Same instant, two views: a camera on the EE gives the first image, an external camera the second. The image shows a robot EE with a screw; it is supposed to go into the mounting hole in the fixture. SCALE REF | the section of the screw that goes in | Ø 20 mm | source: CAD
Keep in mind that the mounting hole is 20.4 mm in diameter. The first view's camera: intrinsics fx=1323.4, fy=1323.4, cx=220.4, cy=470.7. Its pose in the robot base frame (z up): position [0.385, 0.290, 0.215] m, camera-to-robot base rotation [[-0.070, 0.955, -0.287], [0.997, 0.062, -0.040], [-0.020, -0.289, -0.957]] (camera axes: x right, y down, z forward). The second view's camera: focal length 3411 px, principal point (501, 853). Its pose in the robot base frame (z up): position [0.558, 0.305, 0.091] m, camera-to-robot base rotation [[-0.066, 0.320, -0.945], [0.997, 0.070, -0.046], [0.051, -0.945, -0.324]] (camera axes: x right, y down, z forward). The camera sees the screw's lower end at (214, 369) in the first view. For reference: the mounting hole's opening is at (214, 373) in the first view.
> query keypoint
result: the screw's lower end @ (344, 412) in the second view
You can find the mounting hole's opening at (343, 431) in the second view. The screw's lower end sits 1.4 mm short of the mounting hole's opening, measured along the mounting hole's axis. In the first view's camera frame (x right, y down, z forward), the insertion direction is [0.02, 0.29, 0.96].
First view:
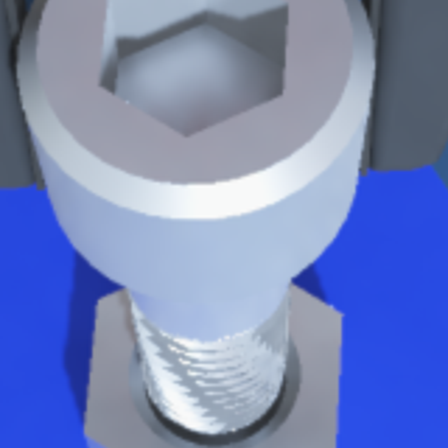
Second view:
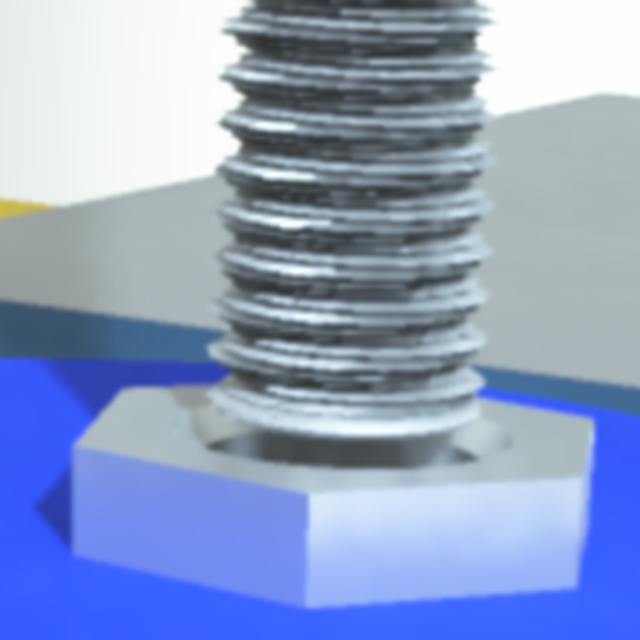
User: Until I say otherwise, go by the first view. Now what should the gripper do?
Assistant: It's lined up and straight, so push it straight in.
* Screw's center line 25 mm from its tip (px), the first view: (210, 295)
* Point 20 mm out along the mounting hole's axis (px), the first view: (210, 316)
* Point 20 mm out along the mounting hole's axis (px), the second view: (353, 149)
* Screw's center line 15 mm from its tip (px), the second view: (353, 201)
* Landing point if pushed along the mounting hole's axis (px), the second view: (344, 431)
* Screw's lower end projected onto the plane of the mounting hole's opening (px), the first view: (214, 373)
